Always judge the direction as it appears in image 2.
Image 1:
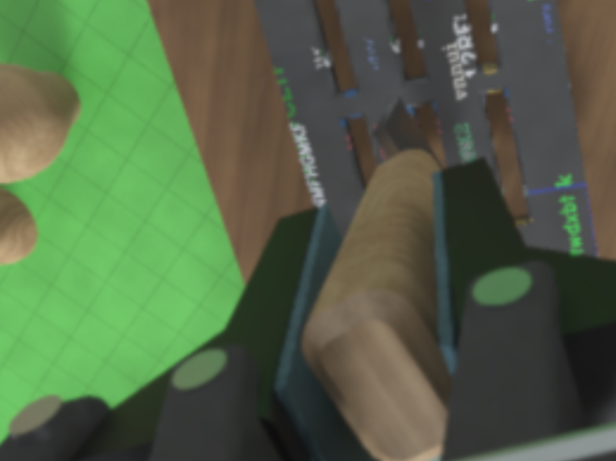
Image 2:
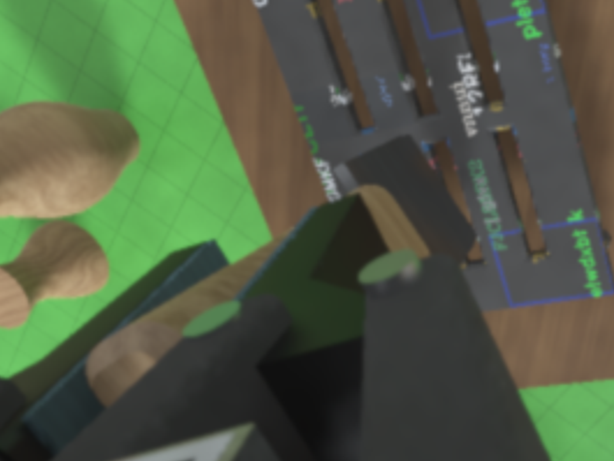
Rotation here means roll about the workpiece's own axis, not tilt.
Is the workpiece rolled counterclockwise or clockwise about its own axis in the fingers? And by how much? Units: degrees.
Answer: 13° counterclockwise

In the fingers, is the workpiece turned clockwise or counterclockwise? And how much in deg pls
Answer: 13° counterclockwise
